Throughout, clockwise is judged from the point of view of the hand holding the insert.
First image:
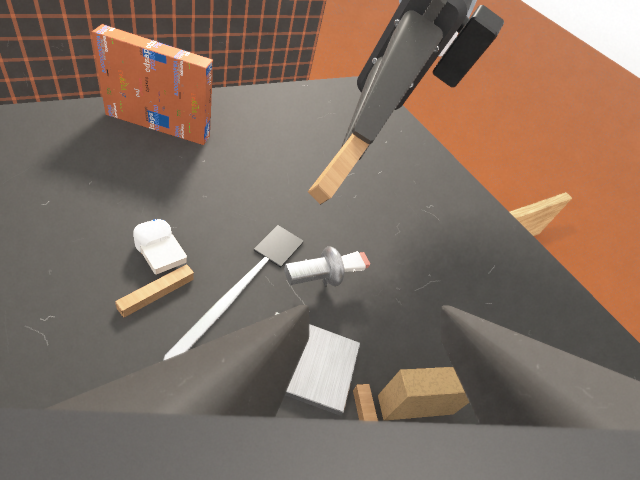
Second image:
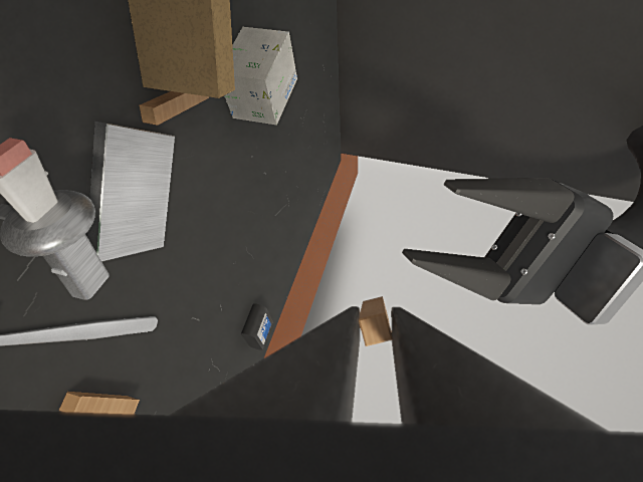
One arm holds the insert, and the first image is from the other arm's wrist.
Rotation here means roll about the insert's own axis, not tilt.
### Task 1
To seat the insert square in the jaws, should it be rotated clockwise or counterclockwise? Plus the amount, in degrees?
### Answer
clockwise, 14°
